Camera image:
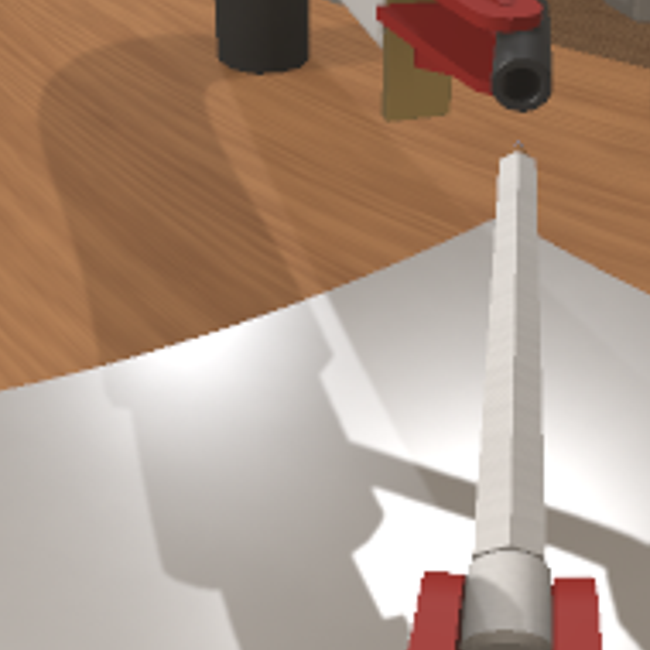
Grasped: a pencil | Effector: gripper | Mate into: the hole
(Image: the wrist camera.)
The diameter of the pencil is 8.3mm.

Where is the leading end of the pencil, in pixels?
[518, 143]

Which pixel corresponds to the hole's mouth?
[521, 85]

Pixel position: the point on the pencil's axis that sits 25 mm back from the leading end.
[517, 197]

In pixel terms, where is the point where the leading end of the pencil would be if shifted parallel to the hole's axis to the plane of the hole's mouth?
[519, 117]

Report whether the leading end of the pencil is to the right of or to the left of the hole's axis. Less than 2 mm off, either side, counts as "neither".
neither

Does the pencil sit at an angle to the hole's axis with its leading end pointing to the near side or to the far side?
Far side

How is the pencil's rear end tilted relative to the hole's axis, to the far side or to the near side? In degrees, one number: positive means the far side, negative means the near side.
-3

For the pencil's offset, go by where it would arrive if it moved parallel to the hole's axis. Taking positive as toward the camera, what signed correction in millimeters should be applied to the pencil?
+8.2 mm

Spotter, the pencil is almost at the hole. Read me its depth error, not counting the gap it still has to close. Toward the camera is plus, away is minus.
-8.2 mm

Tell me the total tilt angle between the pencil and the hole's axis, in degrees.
3 degrees
